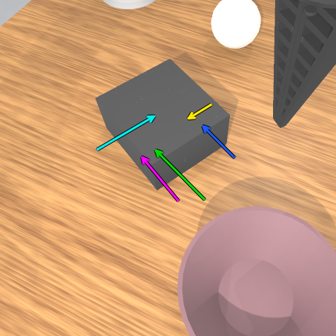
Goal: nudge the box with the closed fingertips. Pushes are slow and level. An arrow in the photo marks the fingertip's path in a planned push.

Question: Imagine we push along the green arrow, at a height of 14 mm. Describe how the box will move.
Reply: It slides, and turns clockwise by about 20° (seen from above).
